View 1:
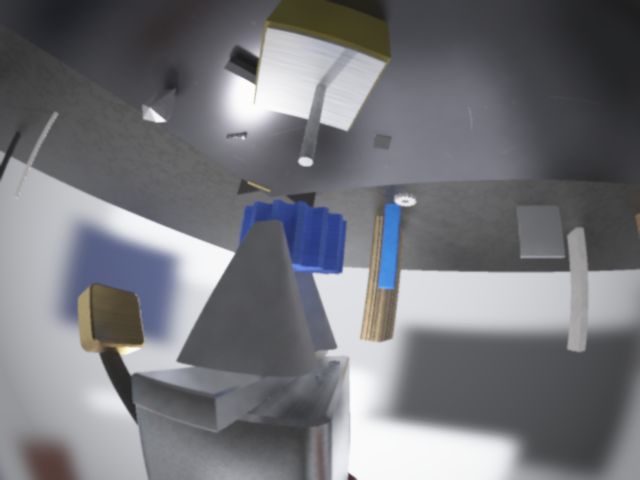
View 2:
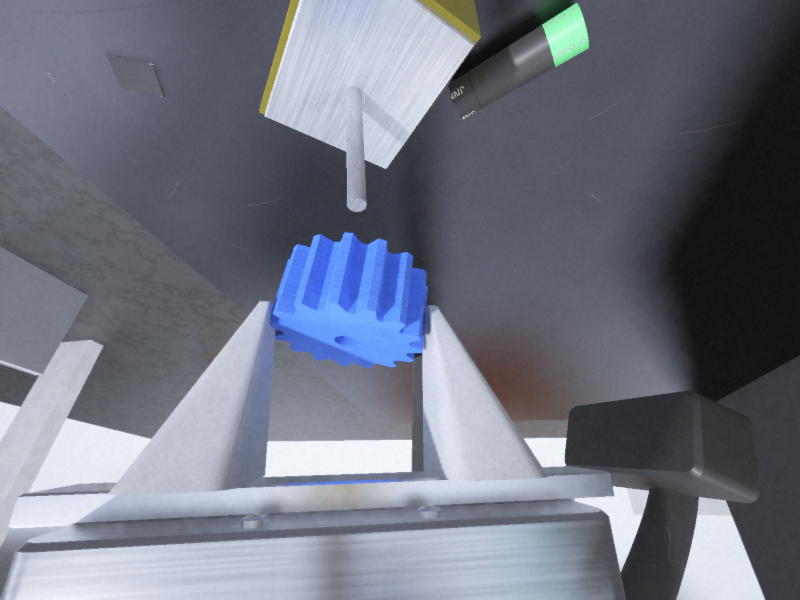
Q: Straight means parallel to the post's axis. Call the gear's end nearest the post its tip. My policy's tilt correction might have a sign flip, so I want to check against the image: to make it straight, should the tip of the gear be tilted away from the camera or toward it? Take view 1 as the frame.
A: The tip should be tilted away from the camera.
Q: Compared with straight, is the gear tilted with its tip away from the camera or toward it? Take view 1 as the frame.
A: It's tilted with its tip toward the camera.
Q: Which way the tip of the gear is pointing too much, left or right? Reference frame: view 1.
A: It points too much to the left.
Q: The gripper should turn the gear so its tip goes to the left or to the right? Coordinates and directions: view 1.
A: So the tip goes to the right.
